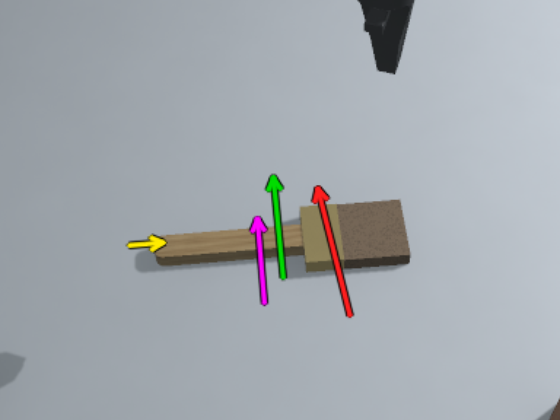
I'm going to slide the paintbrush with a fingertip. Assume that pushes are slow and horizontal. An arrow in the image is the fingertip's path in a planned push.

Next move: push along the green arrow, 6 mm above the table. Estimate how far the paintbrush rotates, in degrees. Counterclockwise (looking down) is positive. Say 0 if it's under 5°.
-49
